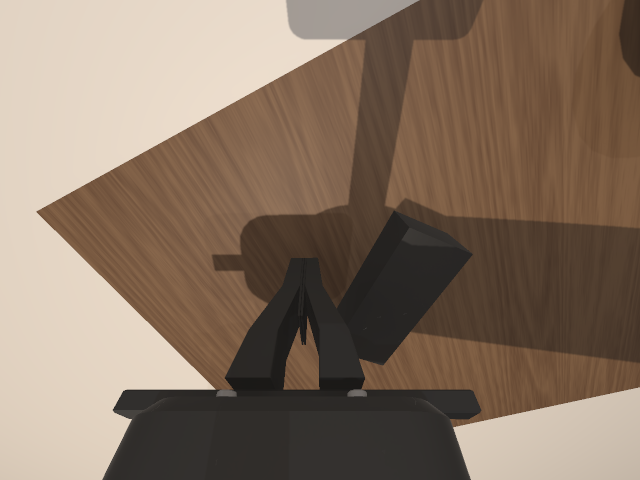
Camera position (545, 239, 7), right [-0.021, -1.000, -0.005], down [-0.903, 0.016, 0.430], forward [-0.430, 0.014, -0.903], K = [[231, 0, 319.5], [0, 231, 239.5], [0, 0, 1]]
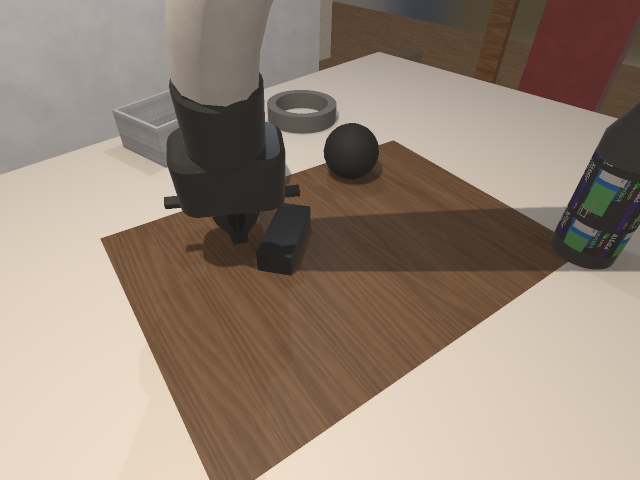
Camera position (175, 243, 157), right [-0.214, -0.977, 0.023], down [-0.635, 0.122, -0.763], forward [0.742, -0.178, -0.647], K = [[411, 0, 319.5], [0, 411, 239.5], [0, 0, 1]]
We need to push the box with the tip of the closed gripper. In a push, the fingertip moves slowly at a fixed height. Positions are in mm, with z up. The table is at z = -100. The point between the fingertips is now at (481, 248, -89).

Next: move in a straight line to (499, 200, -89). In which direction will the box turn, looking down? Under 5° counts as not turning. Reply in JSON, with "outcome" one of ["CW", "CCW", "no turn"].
{"outcome": "CW"}

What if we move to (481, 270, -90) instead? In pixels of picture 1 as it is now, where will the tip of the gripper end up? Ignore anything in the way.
(261, 273)

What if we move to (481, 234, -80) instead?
(333, 285)

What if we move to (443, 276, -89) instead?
(258, 331)
